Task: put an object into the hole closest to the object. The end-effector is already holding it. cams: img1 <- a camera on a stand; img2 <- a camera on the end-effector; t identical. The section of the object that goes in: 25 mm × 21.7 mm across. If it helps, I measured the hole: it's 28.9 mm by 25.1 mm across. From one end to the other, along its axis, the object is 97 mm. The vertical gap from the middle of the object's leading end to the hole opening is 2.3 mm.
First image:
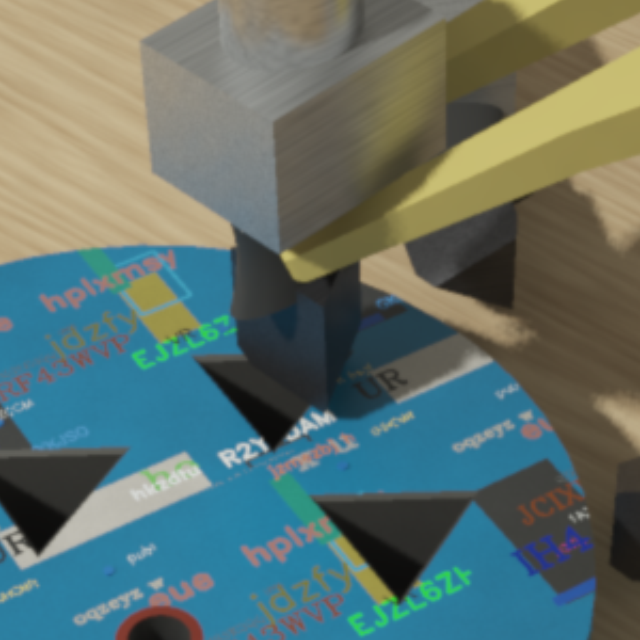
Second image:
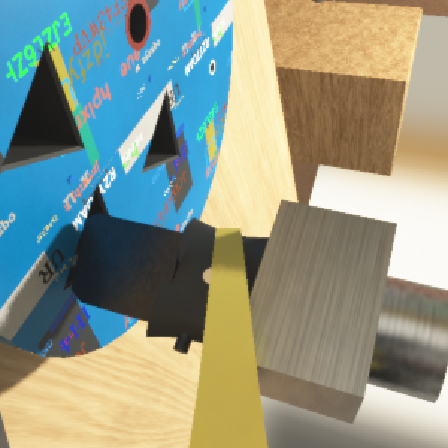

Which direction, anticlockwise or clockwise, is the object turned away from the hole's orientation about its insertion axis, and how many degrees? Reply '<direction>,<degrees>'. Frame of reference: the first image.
anticlockwise,13
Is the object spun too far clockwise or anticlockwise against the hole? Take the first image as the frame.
anticlockwise
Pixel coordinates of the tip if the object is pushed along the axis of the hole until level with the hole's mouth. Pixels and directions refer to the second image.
(82, 250)
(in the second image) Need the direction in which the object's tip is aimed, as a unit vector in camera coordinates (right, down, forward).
[-0.94, -0.20, 0.27]
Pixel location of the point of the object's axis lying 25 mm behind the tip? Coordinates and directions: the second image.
(167, 273)
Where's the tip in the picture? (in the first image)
(309, 375)
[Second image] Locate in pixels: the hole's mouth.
(96, 241)
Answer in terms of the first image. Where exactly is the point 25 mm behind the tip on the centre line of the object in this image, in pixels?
(305, 276)
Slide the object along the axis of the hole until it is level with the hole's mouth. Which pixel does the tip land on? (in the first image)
(309, 383)
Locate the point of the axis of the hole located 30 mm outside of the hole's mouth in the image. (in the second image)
(187, 263)
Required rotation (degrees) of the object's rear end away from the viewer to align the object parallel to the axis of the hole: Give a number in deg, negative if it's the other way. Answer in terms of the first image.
-2
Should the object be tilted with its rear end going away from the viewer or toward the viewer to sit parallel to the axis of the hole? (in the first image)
toward
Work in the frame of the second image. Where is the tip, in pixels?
(88, 252)
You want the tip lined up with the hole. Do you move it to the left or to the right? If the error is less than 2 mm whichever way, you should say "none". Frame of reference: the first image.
left
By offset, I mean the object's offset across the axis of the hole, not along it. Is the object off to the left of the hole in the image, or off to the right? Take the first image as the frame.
It's off to the right.
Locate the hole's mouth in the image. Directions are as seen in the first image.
(272, 385)
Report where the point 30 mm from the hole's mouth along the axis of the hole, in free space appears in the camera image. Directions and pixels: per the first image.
(268, 270)
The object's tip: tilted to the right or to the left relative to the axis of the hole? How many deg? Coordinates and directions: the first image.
1° right
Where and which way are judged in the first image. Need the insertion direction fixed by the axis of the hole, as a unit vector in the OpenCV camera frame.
[-0.01, 0.71, 0.71]
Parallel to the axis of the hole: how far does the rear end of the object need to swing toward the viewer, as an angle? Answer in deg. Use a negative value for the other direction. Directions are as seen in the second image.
1
